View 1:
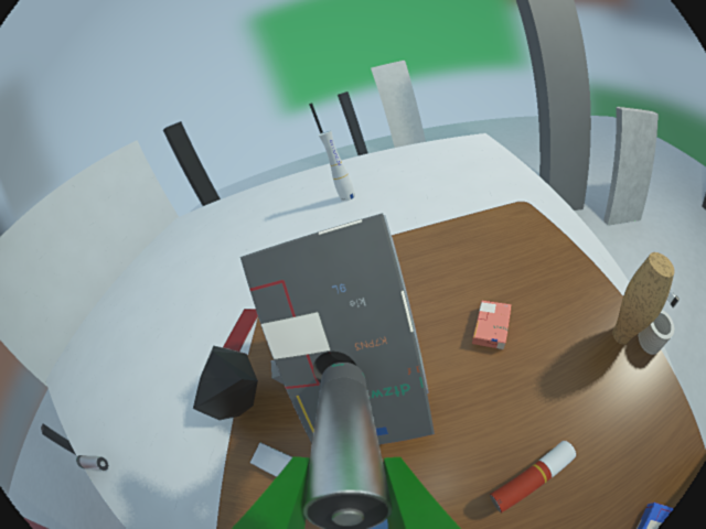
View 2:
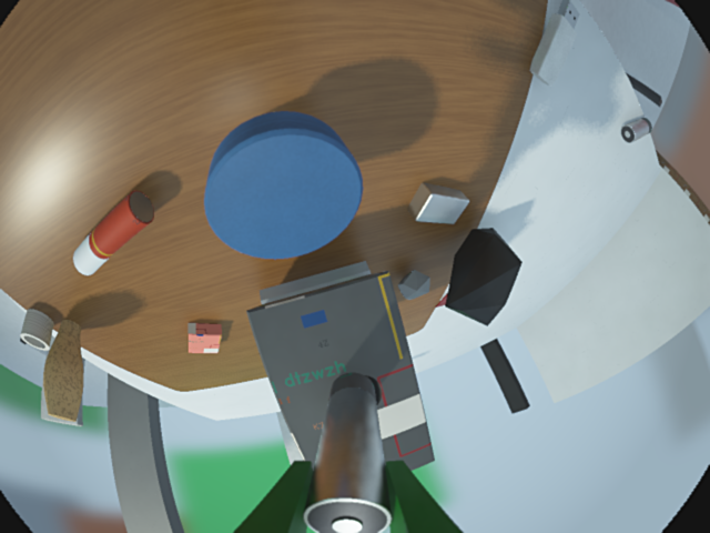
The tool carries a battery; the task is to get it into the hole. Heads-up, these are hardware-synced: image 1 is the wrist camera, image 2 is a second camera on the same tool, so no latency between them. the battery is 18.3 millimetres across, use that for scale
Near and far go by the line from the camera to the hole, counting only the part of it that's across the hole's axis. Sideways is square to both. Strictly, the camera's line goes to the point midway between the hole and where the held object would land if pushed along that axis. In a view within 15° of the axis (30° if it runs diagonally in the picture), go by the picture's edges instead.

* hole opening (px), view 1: (335, 371)
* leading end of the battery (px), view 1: (343, 381)
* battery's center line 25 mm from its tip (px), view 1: (344, 415)
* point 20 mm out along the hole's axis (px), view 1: (325, 398)
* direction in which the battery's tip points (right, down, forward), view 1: [-0.02, -0.01, 1.00]
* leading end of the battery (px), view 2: (352, 391)
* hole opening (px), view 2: (360, 395)
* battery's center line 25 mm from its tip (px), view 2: (351, 424)
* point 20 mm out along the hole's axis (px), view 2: (370, 416)
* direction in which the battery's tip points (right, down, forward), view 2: [0.04, 0.02, 1.00]
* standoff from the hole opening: 2.6 mm
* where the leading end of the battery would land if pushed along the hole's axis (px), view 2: (351, 389)
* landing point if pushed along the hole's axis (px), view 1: (344, 378)

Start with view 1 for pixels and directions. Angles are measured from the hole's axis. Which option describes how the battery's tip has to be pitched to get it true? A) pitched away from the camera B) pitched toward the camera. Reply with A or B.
B

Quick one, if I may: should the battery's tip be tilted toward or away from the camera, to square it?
Toward

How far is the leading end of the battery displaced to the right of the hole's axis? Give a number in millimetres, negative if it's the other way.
4.5

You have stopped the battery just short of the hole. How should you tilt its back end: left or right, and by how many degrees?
Left, 7.9°

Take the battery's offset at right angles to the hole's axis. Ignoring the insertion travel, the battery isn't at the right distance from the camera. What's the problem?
It's too far from the camera.

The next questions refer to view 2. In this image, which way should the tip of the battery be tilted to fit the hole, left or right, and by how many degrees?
Left, 10.5 degrees

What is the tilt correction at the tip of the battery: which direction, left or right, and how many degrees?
Left, 10.5°

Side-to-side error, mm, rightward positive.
-2.4 mm
